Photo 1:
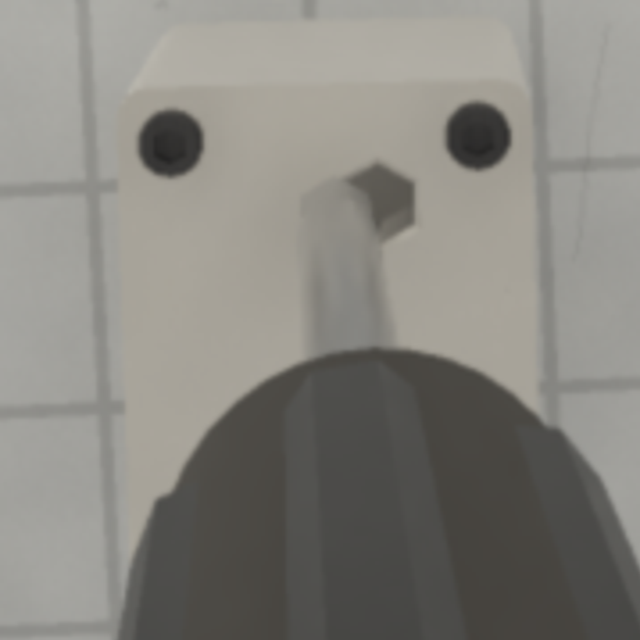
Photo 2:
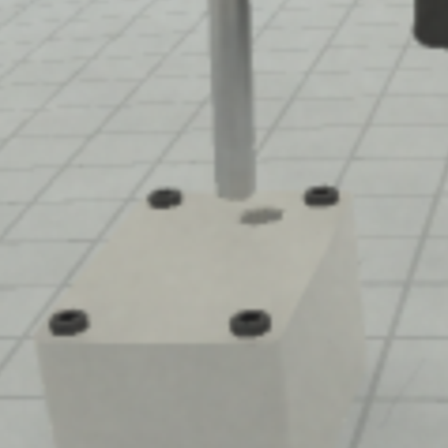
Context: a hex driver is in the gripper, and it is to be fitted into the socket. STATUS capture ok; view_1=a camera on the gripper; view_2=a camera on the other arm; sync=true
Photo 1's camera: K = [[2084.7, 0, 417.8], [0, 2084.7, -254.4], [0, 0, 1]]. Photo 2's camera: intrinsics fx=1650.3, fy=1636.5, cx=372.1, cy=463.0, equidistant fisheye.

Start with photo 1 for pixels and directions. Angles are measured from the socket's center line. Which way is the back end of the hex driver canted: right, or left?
It's canted right.
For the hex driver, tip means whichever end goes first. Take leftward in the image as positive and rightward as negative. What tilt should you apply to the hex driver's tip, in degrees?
-3°
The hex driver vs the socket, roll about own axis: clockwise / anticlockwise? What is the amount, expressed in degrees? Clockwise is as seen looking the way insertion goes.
0°
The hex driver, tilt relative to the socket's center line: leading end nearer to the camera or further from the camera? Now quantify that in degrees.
Further, 3°
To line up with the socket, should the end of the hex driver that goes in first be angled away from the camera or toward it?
toward
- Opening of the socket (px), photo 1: [378, 205]
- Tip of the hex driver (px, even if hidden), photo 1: [334, 213]
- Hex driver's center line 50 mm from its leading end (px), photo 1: [353, 369]
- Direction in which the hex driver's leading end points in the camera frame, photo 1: [-0.07, -0.01, 1.00]
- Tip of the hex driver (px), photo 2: [236, 194]
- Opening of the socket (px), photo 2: [260, 215]
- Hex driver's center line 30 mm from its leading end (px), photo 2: [230, 37]
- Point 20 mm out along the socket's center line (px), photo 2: [249, 113]
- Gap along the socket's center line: 0.40 cm
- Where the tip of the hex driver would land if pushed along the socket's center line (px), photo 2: [238, 214]
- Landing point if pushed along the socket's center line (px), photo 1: [335, 202]
